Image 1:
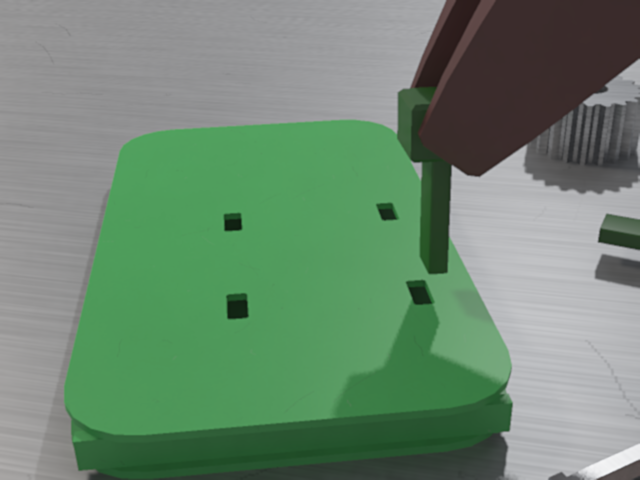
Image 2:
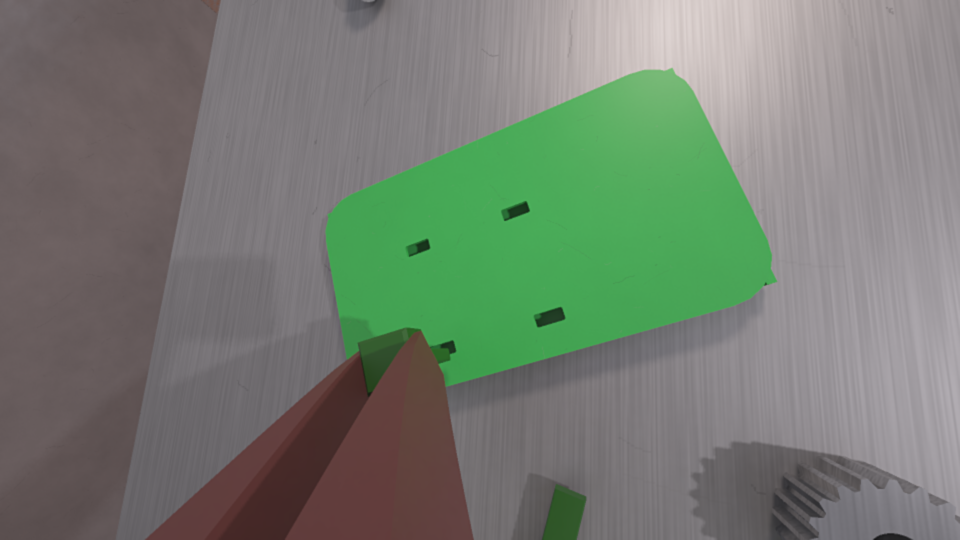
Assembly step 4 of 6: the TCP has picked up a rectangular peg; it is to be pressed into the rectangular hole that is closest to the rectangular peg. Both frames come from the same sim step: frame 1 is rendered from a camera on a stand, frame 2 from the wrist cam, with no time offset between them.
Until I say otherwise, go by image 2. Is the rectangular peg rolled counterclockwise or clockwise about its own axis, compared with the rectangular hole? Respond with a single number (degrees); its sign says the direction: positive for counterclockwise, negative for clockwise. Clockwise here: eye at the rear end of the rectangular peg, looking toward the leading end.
0
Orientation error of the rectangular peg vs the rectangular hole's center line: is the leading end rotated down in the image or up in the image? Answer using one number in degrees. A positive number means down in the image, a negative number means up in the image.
1
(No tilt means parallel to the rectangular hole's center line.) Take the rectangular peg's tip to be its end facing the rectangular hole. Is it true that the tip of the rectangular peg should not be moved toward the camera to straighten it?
No
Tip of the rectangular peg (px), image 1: x=433, y=263
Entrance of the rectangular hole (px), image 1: x=419, y=292
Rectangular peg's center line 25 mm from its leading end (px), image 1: x=436, y=162
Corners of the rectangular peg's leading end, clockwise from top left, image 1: x=418, y=254, x=437, y=253, x=448, y=273, x=428, y=274
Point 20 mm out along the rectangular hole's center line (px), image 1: x=423, y=216
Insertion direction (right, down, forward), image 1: [0.02, 0.88, 0.48]
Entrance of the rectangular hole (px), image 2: x=442, y=349
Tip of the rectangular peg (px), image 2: x=436, y=358
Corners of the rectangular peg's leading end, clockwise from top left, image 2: x=421, y=355, x=448, y=347, x=451, y=360, x=424, y=368
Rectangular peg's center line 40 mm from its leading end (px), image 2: x=385, y=361
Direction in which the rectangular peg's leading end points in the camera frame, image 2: [0.23, 0.19, 0.95]
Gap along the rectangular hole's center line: 7.5 mm
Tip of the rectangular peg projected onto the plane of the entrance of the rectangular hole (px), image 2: x=443, y=357
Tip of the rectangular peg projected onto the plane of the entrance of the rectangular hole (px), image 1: x=431, y=291
